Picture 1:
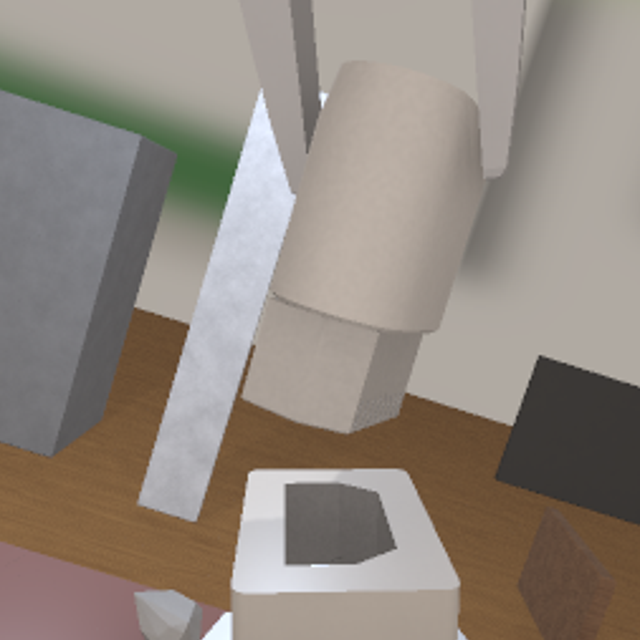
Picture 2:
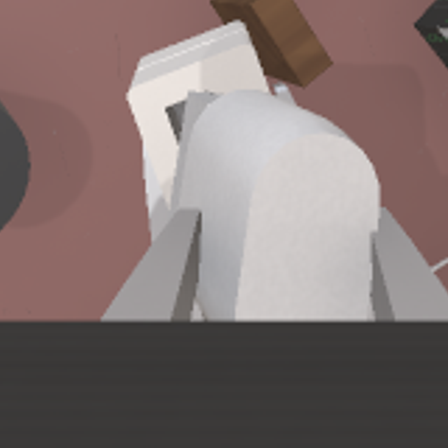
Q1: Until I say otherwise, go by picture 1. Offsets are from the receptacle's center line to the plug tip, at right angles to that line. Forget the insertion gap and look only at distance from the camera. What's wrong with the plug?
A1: Too far from the camera.
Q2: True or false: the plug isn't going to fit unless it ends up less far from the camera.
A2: True
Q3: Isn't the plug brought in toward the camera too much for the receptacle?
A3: No
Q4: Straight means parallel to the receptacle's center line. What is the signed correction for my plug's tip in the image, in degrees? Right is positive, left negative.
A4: 15°
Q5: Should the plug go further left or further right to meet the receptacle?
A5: right
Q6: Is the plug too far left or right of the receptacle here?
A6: left
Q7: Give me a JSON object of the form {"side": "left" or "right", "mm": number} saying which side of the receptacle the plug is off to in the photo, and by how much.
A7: {"side": "left", "mm": 1}
